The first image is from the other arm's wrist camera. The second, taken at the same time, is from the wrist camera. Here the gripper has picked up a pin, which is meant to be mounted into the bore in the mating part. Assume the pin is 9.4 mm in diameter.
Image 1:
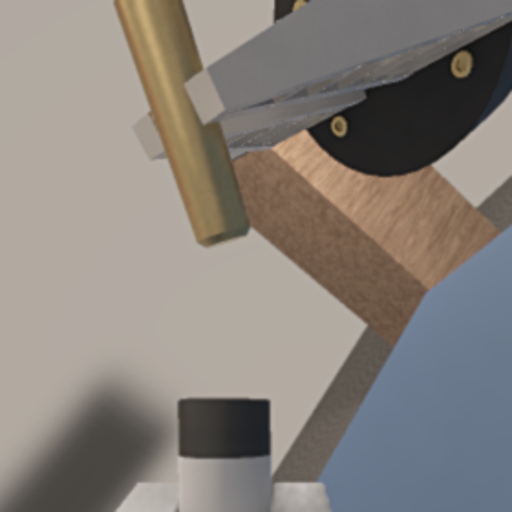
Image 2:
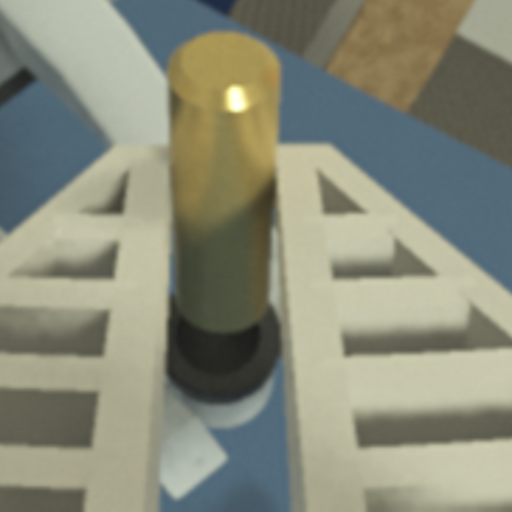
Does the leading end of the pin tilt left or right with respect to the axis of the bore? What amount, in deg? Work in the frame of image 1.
right, 19 deg
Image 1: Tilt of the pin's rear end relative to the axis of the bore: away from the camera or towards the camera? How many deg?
towards, 16 deg
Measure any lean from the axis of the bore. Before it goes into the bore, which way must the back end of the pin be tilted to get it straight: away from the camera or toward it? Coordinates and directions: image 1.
The back end must be tilted 16° away from the camera.
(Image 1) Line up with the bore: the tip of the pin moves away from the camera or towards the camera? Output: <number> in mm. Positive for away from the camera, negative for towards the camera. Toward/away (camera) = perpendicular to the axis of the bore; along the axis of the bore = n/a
-1.3
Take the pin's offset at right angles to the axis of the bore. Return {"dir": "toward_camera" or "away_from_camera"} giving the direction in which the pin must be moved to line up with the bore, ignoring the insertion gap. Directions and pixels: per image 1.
{"dir": "toward_camera"}
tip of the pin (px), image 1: (226, 242)
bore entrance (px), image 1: (225, 399)
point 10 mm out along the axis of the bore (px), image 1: (224, 337)
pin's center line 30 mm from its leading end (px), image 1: (153, 18)
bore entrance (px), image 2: (217, 334)
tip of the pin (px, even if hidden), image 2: (222, 301)
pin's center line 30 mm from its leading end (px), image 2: (223, 89)
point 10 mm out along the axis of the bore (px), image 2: (217, 318)
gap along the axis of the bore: 25.7 mm
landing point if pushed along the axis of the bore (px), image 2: (223, 344)
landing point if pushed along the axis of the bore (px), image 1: (228, 399)
